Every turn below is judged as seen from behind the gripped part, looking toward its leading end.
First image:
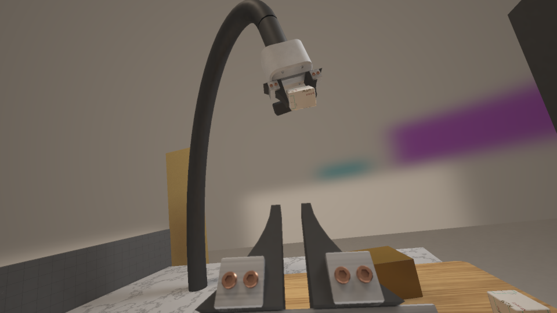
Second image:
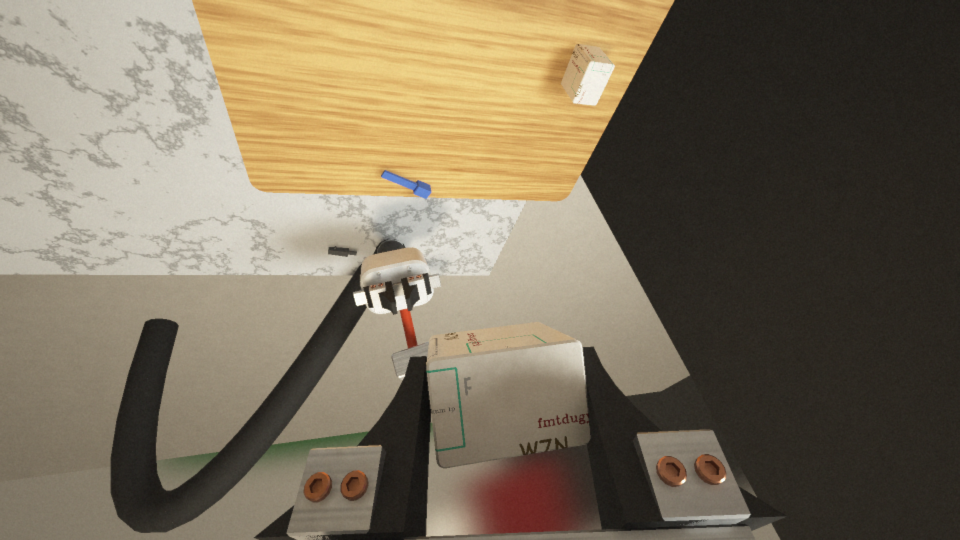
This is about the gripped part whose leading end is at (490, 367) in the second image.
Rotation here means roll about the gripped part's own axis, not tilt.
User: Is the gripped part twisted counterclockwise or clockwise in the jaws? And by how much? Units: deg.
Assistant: counterclockwise, 3°
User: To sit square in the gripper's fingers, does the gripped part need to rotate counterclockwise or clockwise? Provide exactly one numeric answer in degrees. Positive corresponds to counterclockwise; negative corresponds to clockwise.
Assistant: -3
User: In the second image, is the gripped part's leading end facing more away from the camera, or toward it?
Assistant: away
